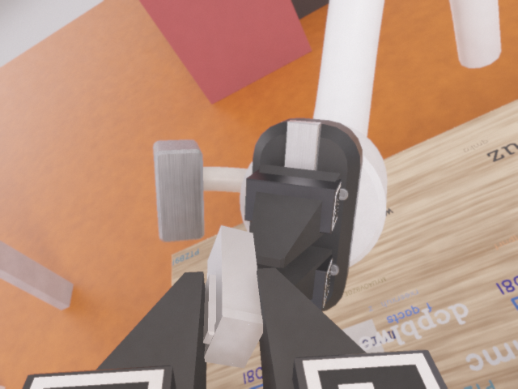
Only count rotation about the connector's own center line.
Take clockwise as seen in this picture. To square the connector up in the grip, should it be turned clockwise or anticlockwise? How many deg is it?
Anticlockwise, 20 degrees
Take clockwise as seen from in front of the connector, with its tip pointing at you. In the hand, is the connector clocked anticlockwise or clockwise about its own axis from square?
Anticlockwise
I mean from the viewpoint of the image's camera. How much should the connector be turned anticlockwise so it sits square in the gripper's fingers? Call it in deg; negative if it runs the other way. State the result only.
+20
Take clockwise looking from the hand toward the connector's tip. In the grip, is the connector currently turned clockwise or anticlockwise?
Clockwise
